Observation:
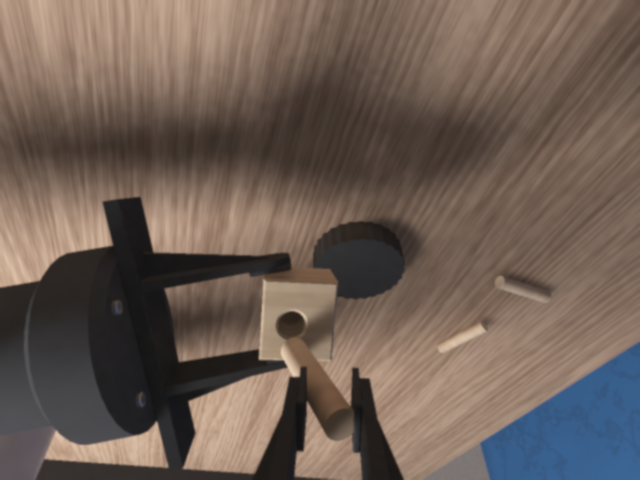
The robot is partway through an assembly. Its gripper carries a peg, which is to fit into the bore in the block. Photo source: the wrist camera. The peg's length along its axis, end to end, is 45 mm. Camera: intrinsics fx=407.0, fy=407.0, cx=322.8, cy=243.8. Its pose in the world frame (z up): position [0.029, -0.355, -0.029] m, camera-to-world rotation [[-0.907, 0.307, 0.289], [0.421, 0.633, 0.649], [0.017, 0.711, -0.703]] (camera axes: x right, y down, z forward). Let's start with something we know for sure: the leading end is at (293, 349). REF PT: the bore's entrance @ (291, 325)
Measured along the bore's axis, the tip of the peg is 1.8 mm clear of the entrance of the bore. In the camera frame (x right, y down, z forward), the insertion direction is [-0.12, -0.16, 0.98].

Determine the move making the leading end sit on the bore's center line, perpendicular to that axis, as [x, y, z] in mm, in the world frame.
[-2.7, -6.4, -5.1]
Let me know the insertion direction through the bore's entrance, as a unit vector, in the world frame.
[0.35, 0.49, -0.80]
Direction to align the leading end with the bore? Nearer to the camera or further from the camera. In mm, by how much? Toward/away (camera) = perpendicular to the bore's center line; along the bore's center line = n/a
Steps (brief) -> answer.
Leading end at (293, 349), bore at (291, 325)
Gap along the axis ≈ 1.8 mm
Pushed straight in, it lands at (293, 347)
Its miss has a component of 22.4 px further from the camera
Scale that way ≈ 2.61 px/mm
Offset = 22.4 / 2.61 = 8.6 mm
=> nearer, 8.6 mm
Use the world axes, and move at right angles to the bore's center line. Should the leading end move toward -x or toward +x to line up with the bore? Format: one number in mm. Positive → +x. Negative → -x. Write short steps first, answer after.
Move to the right ≈ 0.6 mm, along [-0.90, 0.40, -0.14]
Move further from the camera ≈ -8.6 mm, along [0.25, 0.77, 0.58]
x: 0.6 × -0.9 + -8.6 × 0.25 = -2.7 mm
=> -2.7
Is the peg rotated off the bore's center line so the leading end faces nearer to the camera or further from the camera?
nearer
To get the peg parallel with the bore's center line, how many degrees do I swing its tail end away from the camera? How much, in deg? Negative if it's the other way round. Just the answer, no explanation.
-4
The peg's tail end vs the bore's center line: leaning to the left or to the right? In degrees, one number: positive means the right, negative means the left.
13
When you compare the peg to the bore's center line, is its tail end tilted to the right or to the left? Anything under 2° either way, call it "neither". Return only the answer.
right
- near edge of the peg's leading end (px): (292, 337)
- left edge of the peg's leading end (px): (280, 352)
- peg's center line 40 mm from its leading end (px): (334, 413)
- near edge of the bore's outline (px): (290, 311)
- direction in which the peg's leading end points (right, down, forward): [-0.34, -0.20, 0.92]
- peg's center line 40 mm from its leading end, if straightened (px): (300, 411)
